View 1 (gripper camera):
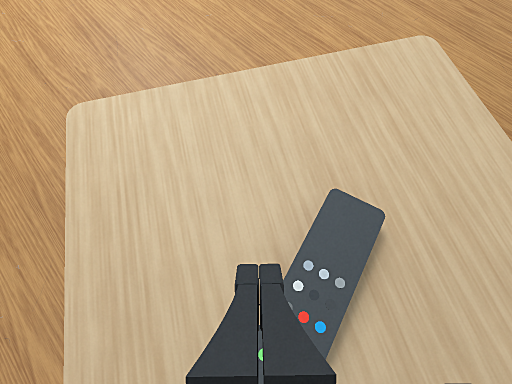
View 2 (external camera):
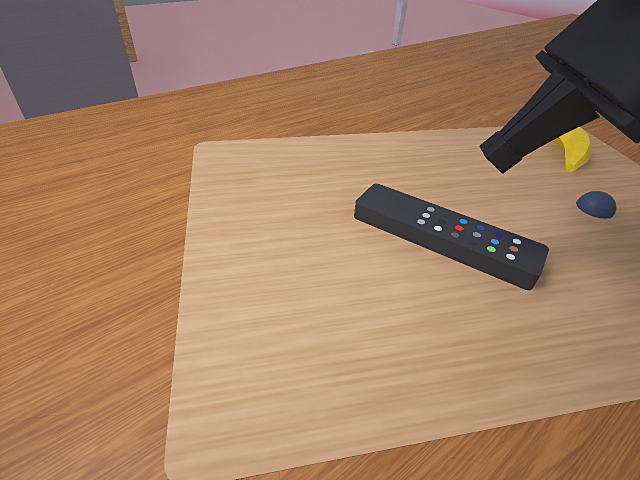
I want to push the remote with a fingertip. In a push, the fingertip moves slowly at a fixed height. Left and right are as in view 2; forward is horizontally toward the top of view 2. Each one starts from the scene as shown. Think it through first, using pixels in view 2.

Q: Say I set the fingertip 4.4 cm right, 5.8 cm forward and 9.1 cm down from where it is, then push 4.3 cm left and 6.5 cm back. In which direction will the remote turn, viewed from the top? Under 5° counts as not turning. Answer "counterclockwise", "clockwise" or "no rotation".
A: Center of mass: [444, 231]
Path: [485, 215] to [460, 259]
Looking along the push, its line passes 2.6 cm left of the center of mass.
Pushing on the left turns it clockwise.
Answer: clockwise

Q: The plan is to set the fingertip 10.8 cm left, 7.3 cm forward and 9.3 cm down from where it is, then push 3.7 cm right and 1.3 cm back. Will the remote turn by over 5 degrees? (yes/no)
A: Center of mass: [444, 231]
Path: [329, 202] to [367, 211]
The line of the push goes through the center of mass.
That leaves almost no lever to turn it.
Answer: no

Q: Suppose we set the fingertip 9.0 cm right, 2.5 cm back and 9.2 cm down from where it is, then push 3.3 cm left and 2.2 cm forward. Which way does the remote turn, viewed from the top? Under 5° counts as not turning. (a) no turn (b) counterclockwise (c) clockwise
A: Center of mass: [444, 231]
Path: [572, 278] to [522, 258]
The line of the push goes through the center of mass.
That leaves almost no lever to turn it.
Answer: a

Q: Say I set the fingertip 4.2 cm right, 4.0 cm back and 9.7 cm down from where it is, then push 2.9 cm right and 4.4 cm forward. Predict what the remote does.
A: Center of mass: [444, 231]
Path: [519, 295] to [532, 258]
Looking along the push, its line passes 7.7 cm right of the center of mass.
Pushing on the right turns it counterclockwise.
Answer: It slides, and turns counterclockwise by about 20° (seen from above).

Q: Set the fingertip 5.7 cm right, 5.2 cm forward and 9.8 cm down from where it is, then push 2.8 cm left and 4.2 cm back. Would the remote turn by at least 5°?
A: Center of mass: [444, 231]
Path: [498, 224] to [483, 252]
Looking along the push, its line passes 3.9 cm left of the center of mass.
Pushing on the left turns it clockwise.
Answer: Yes.

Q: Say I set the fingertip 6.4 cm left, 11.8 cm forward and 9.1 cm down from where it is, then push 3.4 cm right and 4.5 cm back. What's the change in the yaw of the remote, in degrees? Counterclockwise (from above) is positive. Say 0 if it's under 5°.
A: Center of mass: [444, 231]
Path: [369, 178] to [407, 203]
Looking along the push, its line passes 0.1 cm right of the center of mass.
The fingertip meets that side 70° from head-on, so it slides along it, and the force ends up right of the center of mass.
That turns it counterclockwise.
Answer: 11
